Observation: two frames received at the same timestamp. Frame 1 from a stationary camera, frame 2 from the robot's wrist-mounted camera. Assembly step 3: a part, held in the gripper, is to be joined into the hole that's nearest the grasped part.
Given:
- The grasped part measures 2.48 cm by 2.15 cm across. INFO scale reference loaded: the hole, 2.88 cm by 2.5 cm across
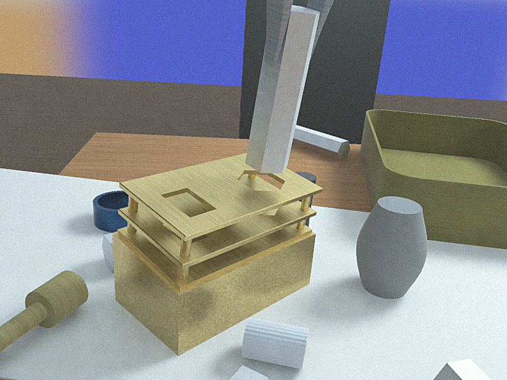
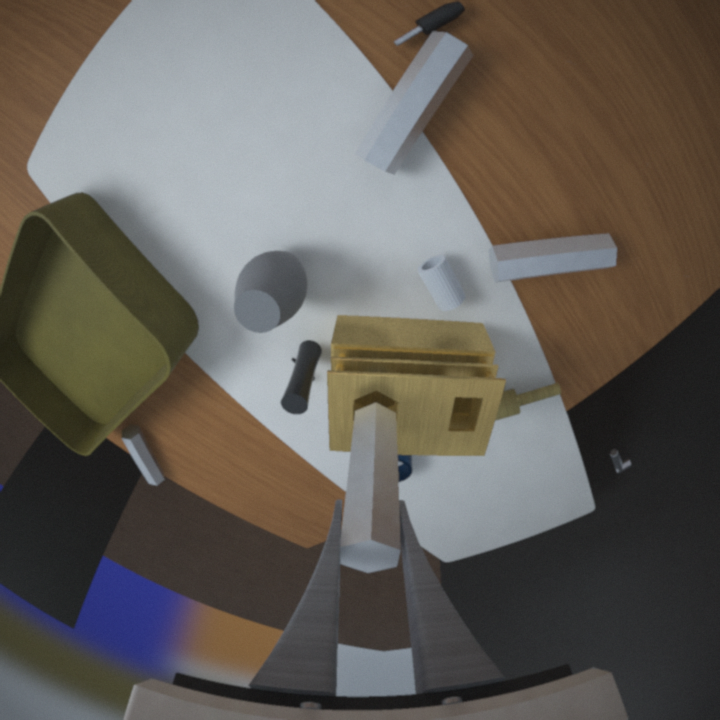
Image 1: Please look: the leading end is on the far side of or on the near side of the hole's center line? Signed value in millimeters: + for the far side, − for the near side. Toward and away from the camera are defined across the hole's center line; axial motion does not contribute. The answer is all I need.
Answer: -1.0
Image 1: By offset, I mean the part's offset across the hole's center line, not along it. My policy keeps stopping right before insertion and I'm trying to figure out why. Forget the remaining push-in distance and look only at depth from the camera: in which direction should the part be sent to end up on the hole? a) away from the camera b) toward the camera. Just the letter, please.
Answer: a
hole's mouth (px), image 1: (261,180)
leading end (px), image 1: (266,164)
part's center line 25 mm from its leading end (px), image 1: (274,122)
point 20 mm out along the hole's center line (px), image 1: (267,148)
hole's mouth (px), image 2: (375,411)
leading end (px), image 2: (375,421)
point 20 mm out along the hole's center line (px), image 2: (374,434)
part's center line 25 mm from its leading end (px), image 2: (373,452)
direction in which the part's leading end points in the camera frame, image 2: [0.06, -0.47, 0.88]
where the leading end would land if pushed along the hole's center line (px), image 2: (375,409)
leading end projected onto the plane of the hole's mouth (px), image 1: (263,181)
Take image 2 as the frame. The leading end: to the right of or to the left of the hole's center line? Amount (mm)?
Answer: right, 0.1 mm
